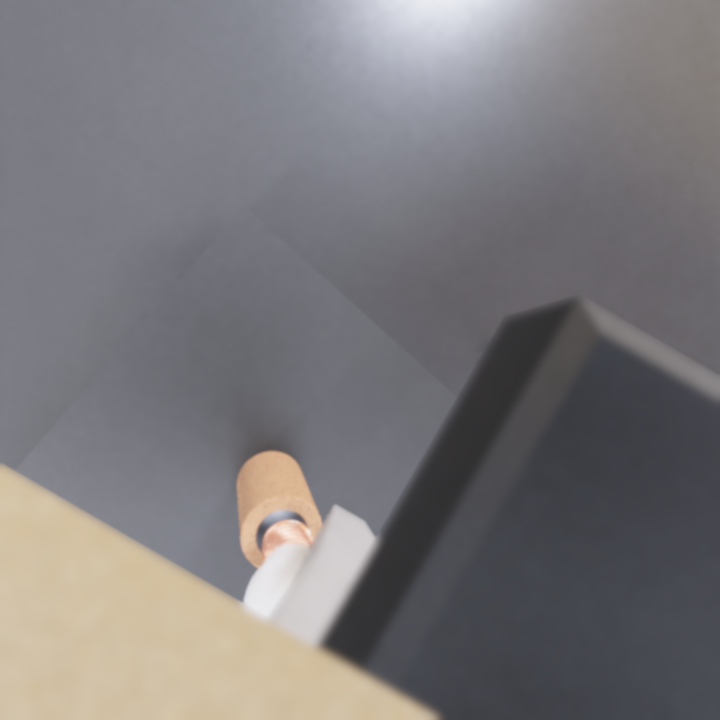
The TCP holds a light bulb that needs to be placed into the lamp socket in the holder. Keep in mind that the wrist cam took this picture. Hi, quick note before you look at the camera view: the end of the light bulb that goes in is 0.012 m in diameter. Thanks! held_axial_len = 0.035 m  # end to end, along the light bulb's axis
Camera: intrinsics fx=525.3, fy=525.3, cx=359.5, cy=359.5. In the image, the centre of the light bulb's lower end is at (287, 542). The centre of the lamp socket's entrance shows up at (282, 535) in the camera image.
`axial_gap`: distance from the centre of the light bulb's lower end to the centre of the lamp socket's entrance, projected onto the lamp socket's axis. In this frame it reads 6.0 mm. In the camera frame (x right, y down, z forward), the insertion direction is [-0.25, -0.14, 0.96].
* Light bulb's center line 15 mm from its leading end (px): (292, 577)
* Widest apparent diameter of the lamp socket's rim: 55 px
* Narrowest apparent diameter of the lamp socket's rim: 48 px
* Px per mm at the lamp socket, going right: 4.2
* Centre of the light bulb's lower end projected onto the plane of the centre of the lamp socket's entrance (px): (284, 531)
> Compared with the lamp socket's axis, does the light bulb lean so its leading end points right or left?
Right
